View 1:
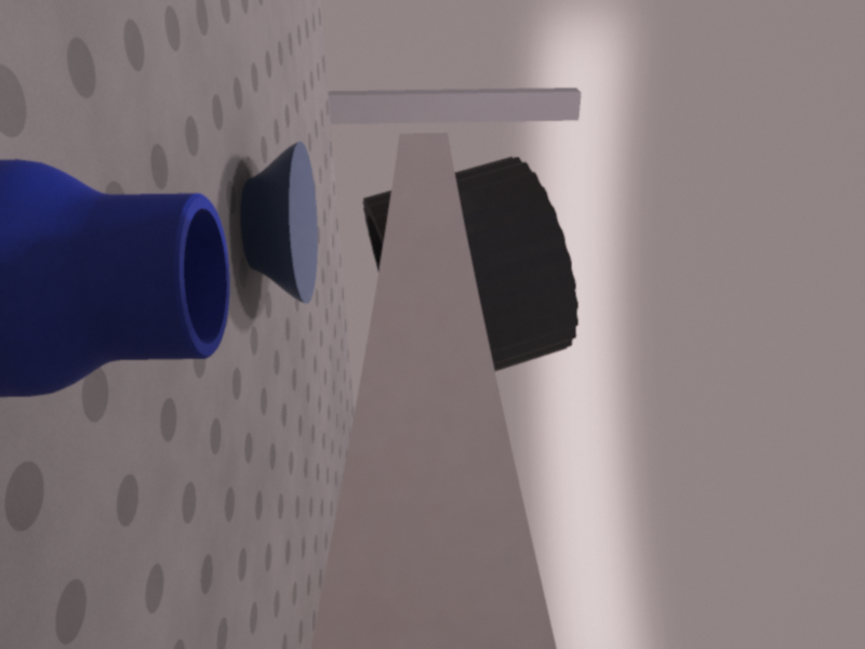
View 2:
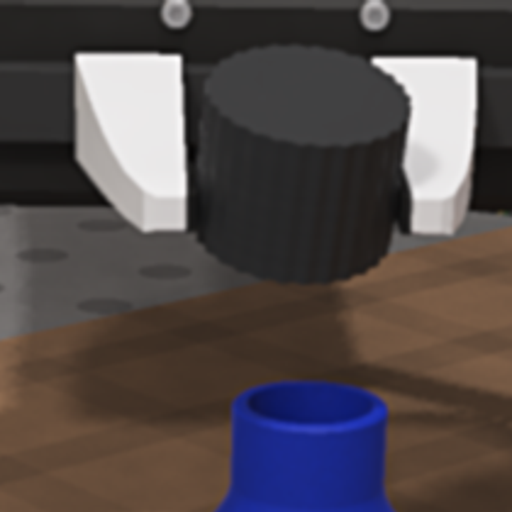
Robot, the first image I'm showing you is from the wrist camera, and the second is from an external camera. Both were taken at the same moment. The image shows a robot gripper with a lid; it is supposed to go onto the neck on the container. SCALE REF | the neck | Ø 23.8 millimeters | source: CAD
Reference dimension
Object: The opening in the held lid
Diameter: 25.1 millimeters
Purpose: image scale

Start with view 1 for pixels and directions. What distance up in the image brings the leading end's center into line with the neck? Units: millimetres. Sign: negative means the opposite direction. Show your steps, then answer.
Leading end at (392, 297), neck at (207, 276)
Gap along the axis ≈ 26.5 mm
Pushed straight on, it lands at (212, 300)
Its miss has a component of 23.5 px down in the image
Scale that way ≈ 6.88 px/mm
Offset = 23.5 / 6.88 = 3.4 mm
Answer: 3.4

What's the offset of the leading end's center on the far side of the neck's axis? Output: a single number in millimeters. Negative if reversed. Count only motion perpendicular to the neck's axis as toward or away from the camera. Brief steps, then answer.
View 1: leading end at (392, 297), neck at (207, 276)
View 2: leading end at (291, 230), neck at (310, 403)
Let g be the gap along the axis, d the offset away from view 1's camera, and s the offset downward in view 1
s ≈ 3.4 mm
In view 1 it looks 25.8 mm out along the axis: 0.95 g + 0.3 d - 0.01 s = 25.8
In view 2 it looks -3.7 mm across the axis (right is positive): -0.74 d - 0.67 s = -3.7
Solving: g = 26.6 mm, d = 1.9 mm
Answer: 1.9

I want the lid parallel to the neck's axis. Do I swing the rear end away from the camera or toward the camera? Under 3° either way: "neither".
Toward
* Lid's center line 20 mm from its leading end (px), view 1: (519, 259)
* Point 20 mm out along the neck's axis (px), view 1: (346, 274)
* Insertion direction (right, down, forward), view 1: [-1.00, 0.02, 0.00]
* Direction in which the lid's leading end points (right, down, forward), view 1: [-0.95, 0.29, -0.12]
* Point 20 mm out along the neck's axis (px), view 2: (314, 276)
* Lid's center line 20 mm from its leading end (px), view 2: (307, 110)
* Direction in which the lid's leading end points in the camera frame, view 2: [-0.09, 0.77, 0.63]
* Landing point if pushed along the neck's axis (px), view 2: (286, 400)

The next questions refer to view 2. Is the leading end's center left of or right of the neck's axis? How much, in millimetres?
Left, 3.7 mm

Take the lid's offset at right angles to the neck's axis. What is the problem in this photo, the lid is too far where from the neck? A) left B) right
A

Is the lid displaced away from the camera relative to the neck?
Yes

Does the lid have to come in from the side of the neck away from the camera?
Yes
